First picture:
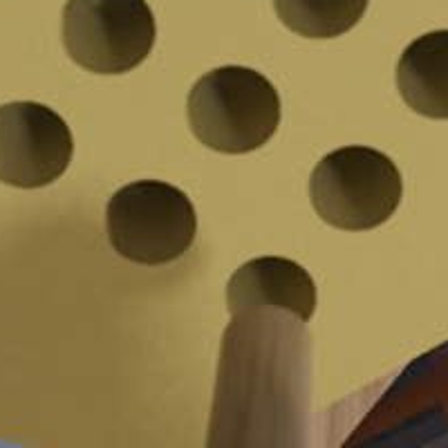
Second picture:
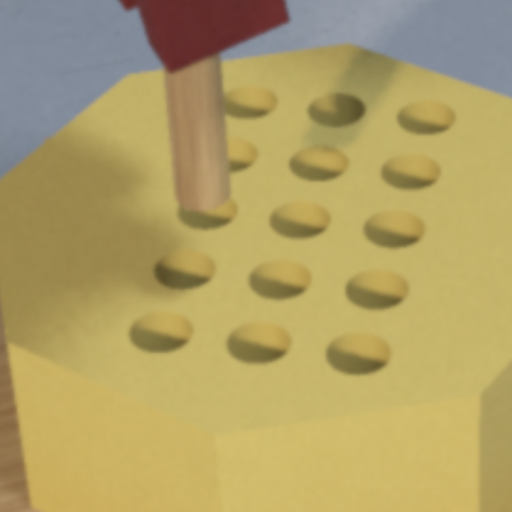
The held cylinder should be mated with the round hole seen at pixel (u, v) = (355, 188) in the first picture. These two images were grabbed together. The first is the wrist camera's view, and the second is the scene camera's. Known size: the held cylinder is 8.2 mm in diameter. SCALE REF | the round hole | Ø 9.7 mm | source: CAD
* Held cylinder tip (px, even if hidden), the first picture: (267, 343)
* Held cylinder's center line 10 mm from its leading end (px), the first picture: (261, 410)
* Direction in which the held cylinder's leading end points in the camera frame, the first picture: [0.05, -0.26, 0.96]
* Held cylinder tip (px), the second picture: (203, 197)
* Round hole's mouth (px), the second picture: (258, 342)
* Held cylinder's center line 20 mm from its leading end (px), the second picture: (193, 80)
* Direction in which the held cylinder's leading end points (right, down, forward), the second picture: [0.08, 0.81, 0.58]
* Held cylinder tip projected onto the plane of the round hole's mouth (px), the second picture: (212, 315)
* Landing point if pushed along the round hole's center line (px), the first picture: (267, 223)
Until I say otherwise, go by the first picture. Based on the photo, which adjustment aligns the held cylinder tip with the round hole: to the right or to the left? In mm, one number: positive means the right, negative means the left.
9.1
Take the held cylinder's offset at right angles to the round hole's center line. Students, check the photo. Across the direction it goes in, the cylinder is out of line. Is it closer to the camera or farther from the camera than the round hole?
Farther
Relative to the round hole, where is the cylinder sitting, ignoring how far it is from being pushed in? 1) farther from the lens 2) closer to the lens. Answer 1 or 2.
1
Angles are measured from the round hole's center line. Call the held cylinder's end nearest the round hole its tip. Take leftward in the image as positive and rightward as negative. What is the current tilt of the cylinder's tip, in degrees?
-2.7°
